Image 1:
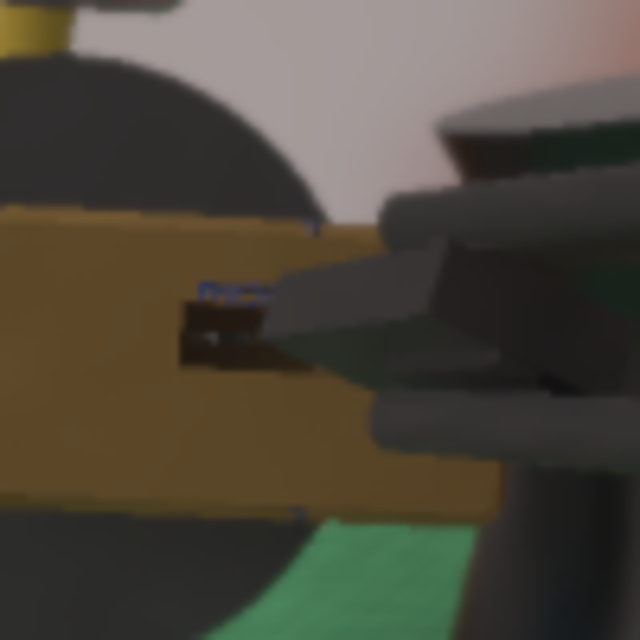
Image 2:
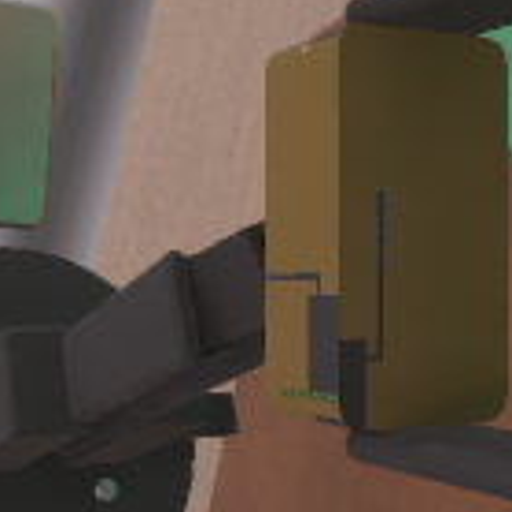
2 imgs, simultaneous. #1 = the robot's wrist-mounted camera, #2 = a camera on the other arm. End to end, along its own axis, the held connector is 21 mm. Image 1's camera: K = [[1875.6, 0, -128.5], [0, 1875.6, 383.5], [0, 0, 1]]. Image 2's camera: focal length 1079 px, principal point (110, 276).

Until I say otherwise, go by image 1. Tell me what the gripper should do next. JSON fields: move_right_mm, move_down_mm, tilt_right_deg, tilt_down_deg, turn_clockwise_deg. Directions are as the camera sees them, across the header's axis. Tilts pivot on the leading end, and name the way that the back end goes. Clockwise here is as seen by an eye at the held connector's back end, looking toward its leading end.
{"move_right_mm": -2.6, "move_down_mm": -0.4, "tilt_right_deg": -16, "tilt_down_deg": 3, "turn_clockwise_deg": -19}
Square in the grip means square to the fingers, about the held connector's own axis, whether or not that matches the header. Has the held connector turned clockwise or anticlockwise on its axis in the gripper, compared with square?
clockwise
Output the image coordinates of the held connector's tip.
(341, 342)
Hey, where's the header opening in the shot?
(264, 338)
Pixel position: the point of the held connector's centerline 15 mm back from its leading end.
(470, 326)
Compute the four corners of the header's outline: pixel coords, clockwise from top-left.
(182, 300), (350, 309), (347, 376), (178, 367)
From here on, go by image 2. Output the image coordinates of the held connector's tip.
(276, 267)
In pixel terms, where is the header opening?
(324, 245)
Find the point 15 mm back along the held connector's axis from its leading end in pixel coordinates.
(216, 296)
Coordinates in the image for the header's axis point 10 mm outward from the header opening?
(280, 247)
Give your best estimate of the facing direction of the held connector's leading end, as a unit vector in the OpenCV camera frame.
[0.45, -0.27, -0.85]
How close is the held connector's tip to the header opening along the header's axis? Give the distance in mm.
11.5 mm
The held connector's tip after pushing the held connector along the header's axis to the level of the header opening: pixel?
(326, 267)
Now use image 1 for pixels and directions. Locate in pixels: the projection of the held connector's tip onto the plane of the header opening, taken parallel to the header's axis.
(297, 343)
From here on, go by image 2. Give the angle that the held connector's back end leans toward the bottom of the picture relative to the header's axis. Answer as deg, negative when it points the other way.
15
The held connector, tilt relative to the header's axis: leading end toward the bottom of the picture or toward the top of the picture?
up
